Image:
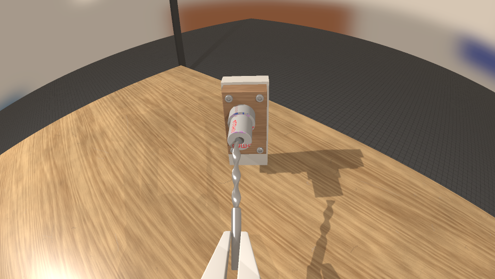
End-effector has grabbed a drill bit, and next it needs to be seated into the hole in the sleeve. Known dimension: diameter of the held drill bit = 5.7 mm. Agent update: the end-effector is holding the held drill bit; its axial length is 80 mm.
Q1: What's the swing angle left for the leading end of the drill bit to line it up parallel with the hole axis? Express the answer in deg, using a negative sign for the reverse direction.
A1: -5
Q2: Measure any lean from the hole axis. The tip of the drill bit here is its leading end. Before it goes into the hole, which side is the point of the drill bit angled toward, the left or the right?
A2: It's angled toward the left.
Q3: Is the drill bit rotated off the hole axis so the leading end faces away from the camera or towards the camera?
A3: towards
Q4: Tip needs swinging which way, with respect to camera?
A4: Away from the camera.
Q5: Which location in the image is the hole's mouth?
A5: (239, 141)
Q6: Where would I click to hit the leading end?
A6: (236, 143)
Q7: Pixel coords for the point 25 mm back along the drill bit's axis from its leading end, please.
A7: (236, 178)
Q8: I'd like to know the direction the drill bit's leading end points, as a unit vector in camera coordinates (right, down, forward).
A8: [-0.02, -0.84, 0.54]
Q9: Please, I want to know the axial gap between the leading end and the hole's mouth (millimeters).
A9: 4.3
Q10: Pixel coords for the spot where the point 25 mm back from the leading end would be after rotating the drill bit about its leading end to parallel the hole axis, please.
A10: (233, 170)
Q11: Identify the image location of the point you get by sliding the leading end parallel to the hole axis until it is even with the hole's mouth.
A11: (237, 139)
